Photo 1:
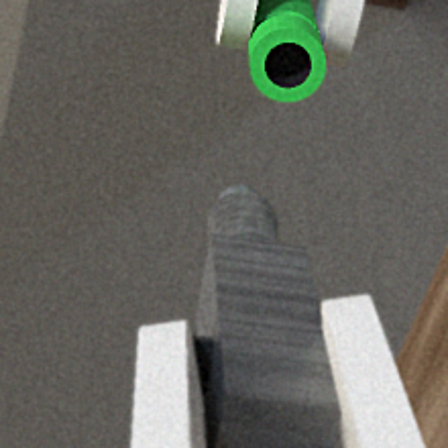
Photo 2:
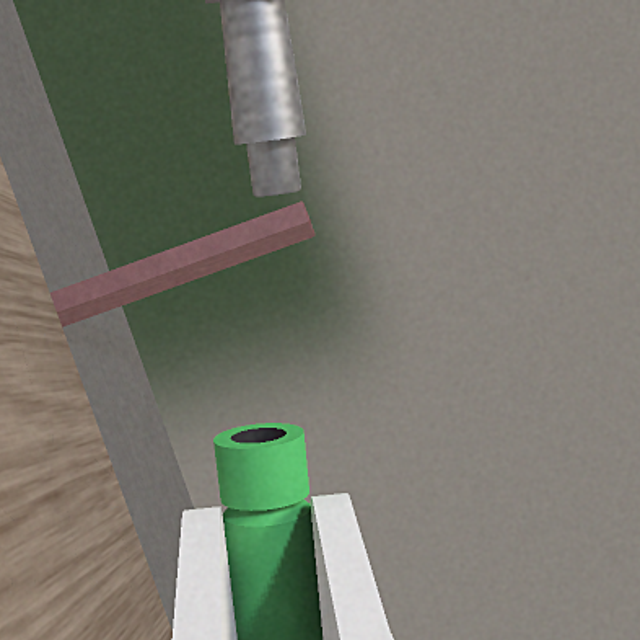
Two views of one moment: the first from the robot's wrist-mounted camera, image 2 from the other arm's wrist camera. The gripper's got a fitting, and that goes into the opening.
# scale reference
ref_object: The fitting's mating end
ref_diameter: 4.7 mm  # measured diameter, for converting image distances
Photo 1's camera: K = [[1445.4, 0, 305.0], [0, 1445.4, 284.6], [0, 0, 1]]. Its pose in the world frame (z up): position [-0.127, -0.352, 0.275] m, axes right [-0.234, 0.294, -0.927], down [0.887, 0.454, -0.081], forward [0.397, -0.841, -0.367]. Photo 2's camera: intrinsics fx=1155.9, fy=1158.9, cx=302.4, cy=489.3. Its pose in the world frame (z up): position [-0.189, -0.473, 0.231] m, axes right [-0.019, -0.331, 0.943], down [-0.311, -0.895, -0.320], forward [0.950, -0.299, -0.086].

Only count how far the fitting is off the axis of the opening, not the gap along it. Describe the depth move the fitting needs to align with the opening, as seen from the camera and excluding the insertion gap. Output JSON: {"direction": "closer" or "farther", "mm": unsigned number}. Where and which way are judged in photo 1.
{"direction": "closer", "mm": 7.7}
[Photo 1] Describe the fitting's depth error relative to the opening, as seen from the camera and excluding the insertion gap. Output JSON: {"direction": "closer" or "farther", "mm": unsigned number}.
{"direction": "farther", "mm": 7.7}
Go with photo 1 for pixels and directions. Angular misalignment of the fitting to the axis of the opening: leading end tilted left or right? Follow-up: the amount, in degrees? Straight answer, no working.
left, 2°
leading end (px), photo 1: (239, 205)
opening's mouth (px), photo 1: (288, 65)
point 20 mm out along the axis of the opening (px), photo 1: (297, 122)
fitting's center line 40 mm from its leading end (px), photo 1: (267, 404)
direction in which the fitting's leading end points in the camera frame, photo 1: [-0.09, -0.43, 0.90]
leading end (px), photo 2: (277, 193)
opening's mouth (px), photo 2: (258, 435)
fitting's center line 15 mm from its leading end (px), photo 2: (255, 26)
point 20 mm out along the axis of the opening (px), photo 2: (235, 218)
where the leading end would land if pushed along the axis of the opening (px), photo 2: (297, 407)
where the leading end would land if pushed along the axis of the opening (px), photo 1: (236, 136)
